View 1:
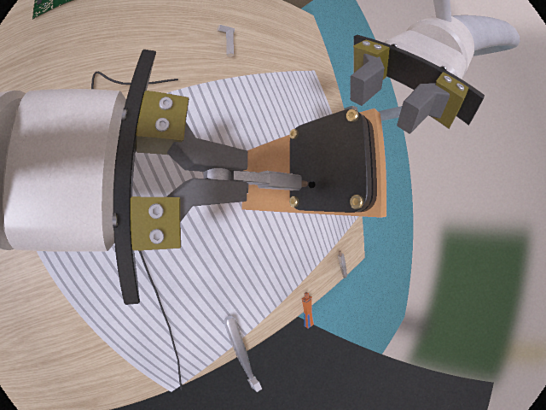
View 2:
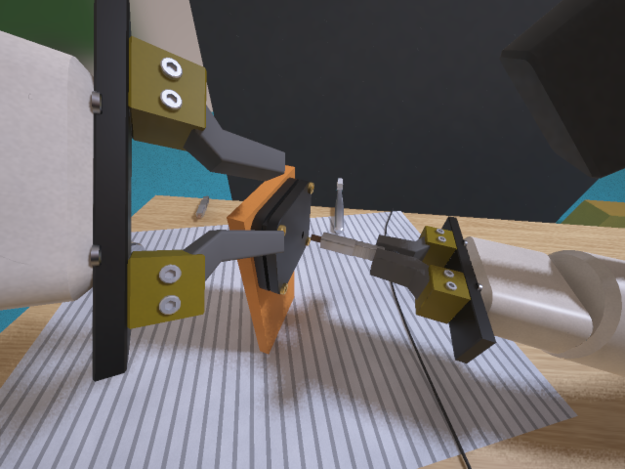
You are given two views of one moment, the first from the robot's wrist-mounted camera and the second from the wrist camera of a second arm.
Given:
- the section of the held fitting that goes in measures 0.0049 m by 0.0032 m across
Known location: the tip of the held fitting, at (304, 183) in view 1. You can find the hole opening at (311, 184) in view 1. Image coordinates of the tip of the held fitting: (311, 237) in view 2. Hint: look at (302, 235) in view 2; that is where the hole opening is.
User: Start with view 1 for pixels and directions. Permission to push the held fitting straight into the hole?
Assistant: Yes. It's lined up and straight, so slide it straight in.
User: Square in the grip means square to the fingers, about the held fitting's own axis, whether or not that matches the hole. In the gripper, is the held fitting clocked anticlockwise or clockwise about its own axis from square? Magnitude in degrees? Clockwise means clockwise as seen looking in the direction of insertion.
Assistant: Unclear from this view: probably between 7.0° clockwise and 31.0° anticlockwise. A closer look or another angle would help.
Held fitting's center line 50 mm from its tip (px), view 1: (222, 176)
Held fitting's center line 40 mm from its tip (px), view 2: (371, 252)
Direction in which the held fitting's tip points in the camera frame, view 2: [-0.95, -0.24, 0.19]
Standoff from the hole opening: 6 mm
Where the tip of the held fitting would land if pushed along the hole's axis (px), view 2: (302, 235)
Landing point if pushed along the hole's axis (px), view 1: (311, 184)
